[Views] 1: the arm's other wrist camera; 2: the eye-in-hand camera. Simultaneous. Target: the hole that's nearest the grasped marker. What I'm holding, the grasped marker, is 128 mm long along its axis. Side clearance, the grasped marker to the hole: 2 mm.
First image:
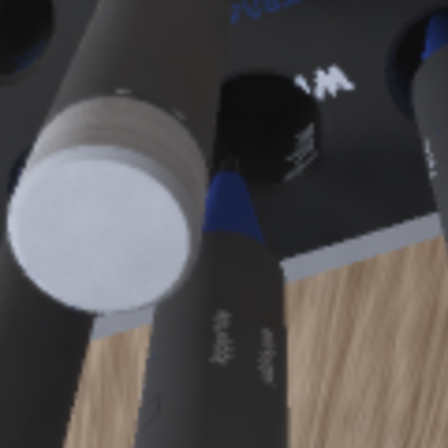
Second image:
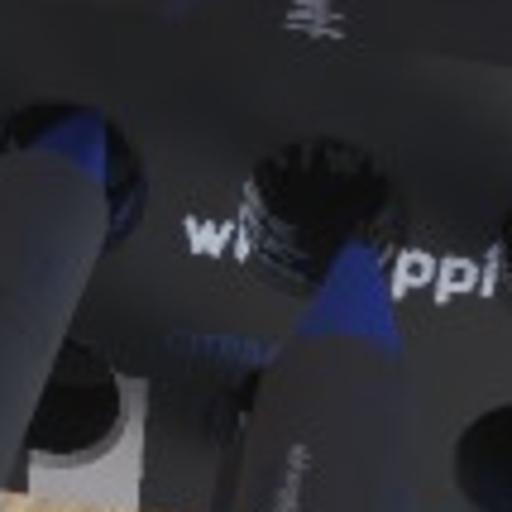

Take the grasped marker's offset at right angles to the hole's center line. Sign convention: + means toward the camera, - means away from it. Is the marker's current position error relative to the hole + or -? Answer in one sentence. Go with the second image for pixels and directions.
The error is +.
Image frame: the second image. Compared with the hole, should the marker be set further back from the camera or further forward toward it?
Further back
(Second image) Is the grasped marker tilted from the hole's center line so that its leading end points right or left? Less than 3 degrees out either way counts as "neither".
neither
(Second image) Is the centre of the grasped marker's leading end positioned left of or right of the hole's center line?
right
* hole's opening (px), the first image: (261, 133)
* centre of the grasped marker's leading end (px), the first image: (231, 158)
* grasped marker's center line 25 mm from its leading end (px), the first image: (226, 226)
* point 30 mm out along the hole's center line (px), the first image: (257, 217)
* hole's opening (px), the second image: (317, 219)
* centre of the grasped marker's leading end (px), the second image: (362, 225)
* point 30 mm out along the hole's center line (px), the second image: (302, 329)
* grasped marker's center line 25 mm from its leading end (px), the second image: (350, 319)
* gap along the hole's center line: 3 mm
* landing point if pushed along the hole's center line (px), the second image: (363, 216)
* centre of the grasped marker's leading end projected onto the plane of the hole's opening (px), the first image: (231, 151)
